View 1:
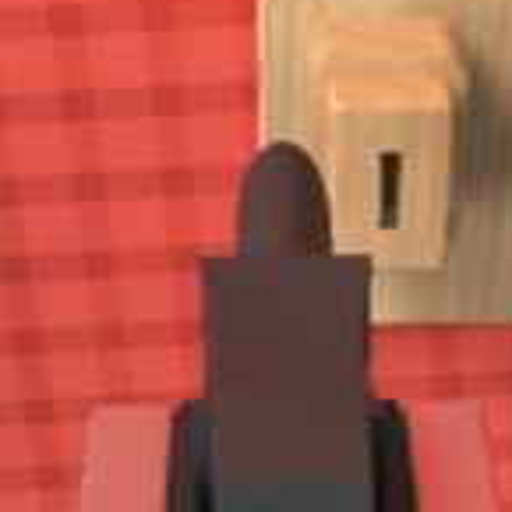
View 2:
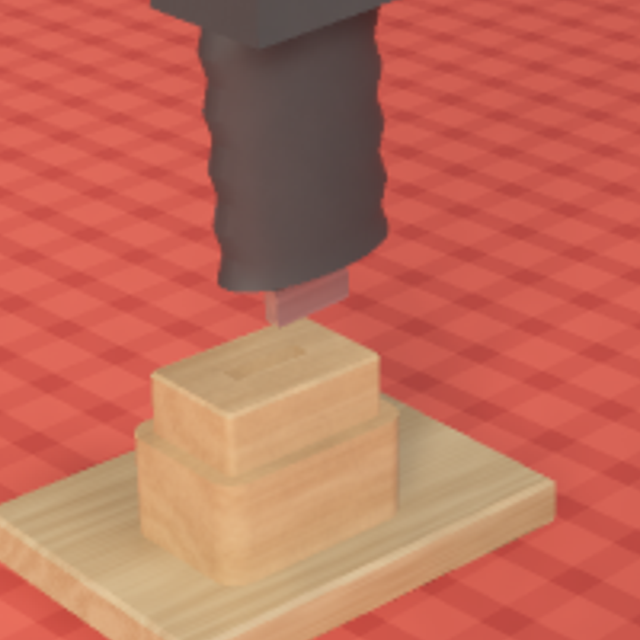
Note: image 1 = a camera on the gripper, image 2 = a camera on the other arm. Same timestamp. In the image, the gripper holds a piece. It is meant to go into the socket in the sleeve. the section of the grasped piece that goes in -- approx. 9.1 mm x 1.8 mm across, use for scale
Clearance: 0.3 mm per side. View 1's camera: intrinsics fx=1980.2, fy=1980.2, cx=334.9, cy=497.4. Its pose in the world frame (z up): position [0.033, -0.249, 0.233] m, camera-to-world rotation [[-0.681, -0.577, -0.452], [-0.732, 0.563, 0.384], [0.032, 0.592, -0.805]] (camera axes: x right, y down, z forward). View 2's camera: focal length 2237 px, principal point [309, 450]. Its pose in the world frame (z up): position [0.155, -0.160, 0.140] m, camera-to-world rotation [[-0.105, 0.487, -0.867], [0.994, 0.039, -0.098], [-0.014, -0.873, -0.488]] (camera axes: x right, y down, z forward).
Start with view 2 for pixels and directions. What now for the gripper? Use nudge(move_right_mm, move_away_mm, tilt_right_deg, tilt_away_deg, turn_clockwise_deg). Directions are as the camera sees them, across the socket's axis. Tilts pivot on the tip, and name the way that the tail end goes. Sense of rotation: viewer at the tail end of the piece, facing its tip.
nudge(-4.4, 12.2, 2, 2, 0)

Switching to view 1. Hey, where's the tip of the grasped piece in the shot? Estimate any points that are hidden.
[282, 206]

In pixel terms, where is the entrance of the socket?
[390, 190]

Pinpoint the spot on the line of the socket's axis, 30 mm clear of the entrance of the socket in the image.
[406, 331]

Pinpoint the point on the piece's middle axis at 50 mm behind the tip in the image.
[289, 456]

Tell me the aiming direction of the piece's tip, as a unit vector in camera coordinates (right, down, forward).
[-0.03, -0.55, 0.84]

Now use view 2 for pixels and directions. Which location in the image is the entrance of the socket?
[266, 362]

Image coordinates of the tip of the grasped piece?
[308, 310]

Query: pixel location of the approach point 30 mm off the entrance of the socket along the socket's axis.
[258, 88]

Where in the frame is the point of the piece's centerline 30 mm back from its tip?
[289, 15]

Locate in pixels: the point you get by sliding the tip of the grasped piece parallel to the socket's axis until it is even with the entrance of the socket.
[309, 416]

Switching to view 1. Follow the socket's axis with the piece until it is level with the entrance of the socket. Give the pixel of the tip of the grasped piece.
[281, 156]

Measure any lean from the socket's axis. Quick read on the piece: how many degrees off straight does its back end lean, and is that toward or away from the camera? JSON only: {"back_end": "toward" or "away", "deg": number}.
{"back_end": "toward", "deg": 3}

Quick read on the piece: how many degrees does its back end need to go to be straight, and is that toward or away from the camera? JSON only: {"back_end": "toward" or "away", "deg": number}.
{"back_end": "away", "deg": 3}

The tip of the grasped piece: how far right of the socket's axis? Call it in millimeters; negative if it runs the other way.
-11.8
